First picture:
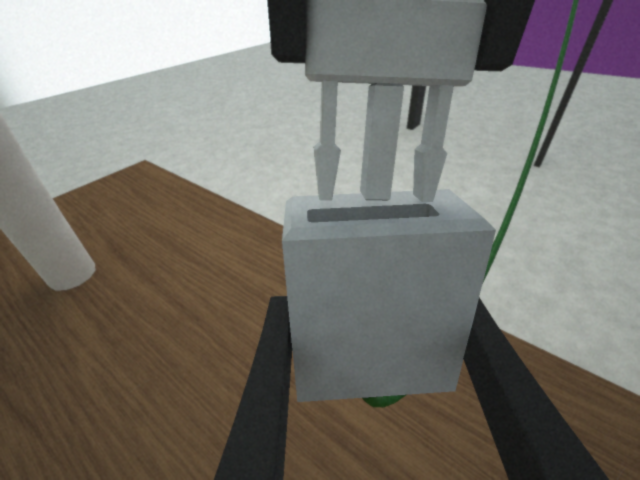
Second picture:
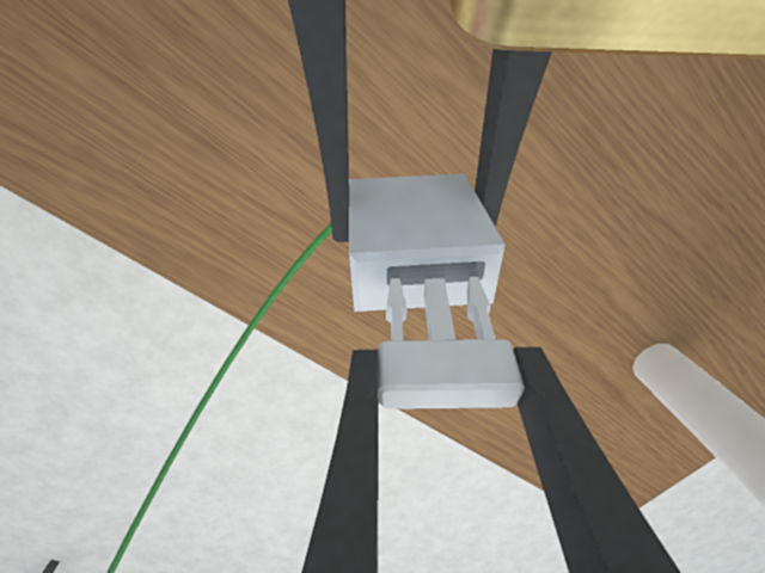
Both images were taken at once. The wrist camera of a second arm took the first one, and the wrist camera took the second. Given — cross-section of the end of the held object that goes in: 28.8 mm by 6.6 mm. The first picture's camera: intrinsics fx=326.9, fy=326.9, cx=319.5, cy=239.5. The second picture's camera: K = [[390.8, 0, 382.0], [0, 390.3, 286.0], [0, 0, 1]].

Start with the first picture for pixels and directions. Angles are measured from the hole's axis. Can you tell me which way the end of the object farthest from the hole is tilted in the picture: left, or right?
Right
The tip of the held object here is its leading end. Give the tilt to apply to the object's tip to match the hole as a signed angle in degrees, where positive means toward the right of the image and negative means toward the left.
+2.7°
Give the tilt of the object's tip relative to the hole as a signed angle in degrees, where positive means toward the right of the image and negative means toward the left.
-2.7°
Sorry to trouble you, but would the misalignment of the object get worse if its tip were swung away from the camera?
No
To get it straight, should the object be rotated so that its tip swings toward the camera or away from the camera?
Away from the camera
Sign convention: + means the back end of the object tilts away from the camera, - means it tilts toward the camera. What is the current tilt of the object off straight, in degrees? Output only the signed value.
+5.0
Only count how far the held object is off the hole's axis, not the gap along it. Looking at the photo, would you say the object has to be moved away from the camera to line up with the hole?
No
